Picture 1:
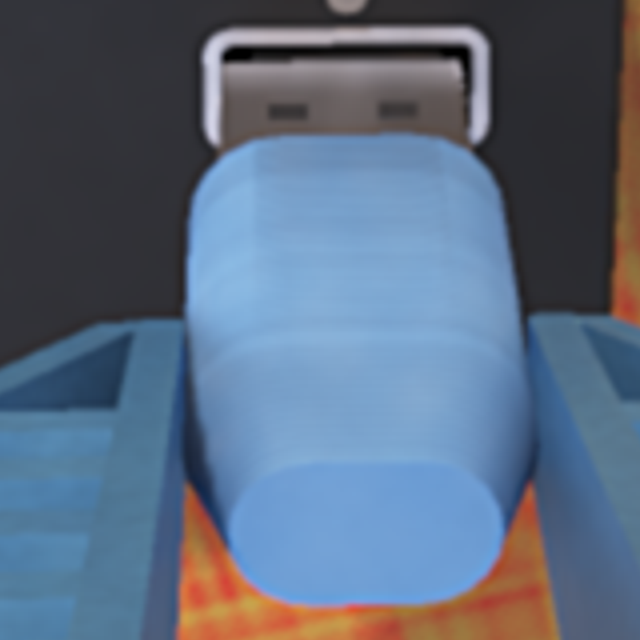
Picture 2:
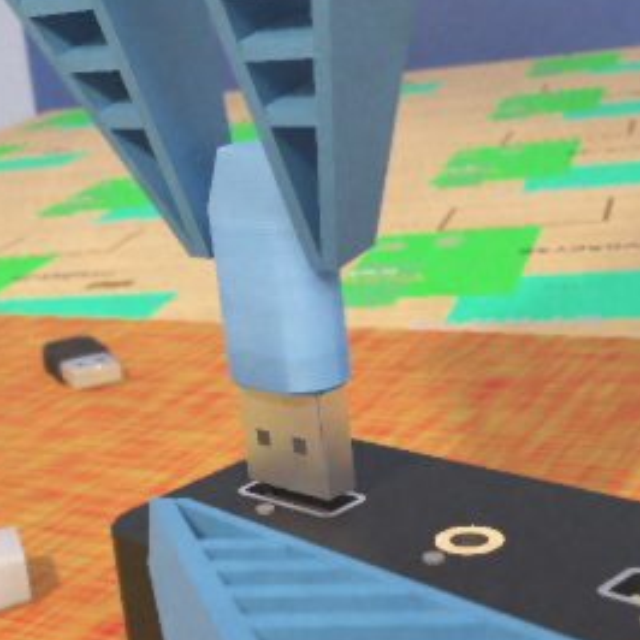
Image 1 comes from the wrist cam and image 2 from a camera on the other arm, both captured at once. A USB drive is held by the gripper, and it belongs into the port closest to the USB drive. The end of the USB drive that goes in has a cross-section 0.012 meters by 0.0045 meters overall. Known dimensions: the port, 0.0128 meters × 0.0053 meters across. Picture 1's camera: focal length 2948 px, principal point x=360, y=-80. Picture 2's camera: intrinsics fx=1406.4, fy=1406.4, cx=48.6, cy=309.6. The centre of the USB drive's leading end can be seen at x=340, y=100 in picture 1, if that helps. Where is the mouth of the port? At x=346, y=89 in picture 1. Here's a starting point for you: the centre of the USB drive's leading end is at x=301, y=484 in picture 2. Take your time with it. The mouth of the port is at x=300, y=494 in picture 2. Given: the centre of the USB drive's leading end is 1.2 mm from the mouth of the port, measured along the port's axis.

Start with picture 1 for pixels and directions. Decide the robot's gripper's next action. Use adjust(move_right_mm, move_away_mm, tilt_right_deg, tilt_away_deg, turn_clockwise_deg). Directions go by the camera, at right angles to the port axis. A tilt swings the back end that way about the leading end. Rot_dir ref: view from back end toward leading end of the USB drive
adjust(0.4, 0.0, 0, 0, 0)
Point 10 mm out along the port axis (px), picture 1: x=352, y=182
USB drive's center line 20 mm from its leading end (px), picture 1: x=352, y=302
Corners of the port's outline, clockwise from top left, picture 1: x=219, y=43, x=473, y=40, x=472, y=134, x=221, y=137
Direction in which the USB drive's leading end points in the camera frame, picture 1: [-0.03, -0.39, 0.92]
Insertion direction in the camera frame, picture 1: [-0.03, -0.39, 0.92]
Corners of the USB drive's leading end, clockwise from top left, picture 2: x=248, y=480, x=276, y=467, x=357, y=488, x=329, y=502
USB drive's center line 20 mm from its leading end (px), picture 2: x=281, y=308
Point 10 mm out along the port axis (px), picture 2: x=290, y=408
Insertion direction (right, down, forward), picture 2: [0.15, 0.96, 0.23]
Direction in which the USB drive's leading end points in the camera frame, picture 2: [0.15, 0.96, 0.23]
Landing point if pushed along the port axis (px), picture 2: x=302, y=495
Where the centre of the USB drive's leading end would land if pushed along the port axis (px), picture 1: x=339, y=89
